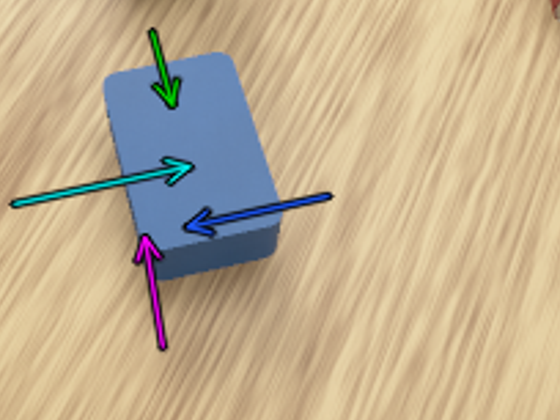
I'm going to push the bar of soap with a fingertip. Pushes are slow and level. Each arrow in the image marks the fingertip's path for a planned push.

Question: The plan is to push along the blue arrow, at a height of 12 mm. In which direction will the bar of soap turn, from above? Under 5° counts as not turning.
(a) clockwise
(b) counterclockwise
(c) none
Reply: a
